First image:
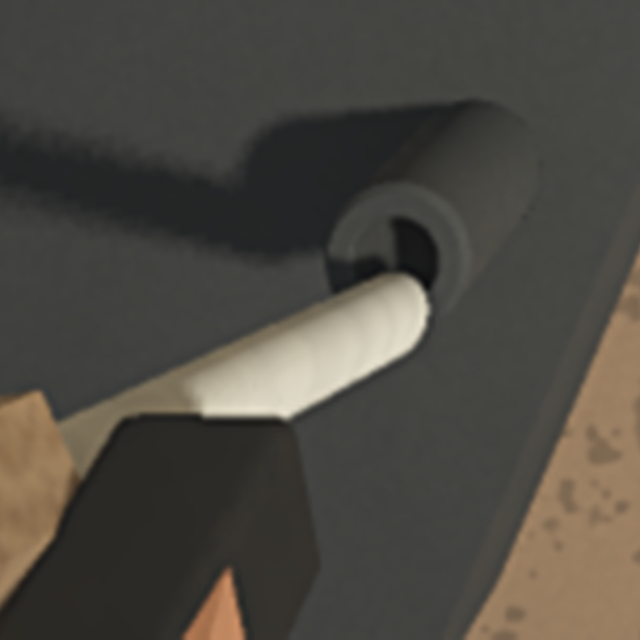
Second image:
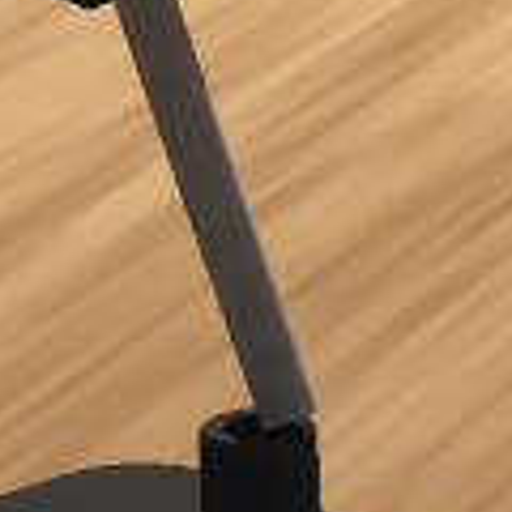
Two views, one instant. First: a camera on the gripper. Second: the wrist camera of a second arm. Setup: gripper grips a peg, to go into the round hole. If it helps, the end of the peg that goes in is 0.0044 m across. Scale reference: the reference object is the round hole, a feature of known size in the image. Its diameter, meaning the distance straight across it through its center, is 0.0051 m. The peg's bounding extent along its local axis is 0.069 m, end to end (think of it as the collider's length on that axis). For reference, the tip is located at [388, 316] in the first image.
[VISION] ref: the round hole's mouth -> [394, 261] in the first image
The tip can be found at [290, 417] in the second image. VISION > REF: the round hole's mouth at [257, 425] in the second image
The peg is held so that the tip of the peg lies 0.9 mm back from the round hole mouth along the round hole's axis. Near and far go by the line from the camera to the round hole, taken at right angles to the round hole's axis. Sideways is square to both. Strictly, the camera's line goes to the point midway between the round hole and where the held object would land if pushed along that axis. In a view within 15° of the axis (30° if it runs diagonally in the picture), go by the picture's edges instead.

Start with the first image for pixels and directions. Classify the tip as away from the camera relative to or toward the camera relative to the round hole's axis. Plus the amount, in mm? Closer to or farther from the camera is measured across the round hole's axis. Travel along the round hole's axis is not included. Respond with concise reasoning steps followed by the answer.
The first image: tip at [388, 316], round hole at [394, 261]
The second image: tip at [290, 417], round hole at [257, 425]
Let g be the gap along the axis, d the offset away from the first image's camera, and s the offset to the right in the first image
s ≈ 1.8 mm
In the first image it looks 2.1 mm out along the axis: 0.59 g + 0.81 d - 0.01 s = 2.1
In the second image it looks 0.4 mm out along the axis: 0.94 g - 0.31 d + 0.13 s = 0.4
Solving: g = 0.8 mm, d = 2.0 mm
Answer: away, 2.0 mm
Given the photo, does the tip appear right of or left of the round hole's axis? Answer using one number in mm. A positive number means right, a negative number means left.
1.8
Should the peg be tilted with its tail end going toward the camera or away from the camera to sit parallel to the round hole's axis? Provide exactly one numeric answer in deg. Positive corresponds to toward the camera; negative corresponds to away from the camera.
-16
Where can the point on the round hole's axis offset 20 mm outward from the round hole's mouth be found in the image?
[195, 490]
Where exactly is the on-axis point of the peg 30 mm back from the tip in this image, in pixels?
[95, 463]
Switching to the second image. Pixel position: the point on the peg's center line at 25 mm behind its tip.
[175, 87]
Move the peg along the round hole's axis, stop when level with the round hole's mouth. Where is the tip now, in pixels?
[291, 429]
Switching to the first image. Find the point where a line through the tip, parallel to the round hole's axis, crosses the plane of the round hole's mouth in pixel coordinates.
[395, 308]
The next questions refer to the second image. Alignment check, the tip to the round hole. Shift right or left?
left
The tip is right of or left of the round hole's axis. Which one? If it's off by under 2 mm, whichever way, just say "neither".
right
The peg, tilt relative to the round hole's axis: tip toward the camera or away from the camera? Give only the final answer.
toward
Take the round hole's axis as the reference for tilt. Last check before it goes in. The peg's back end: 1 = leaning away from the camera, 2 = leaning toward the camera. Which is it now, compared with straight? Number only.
1
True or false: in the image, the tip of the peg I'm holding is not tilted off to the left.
True
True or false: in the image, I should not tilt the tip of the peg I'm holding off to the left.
False
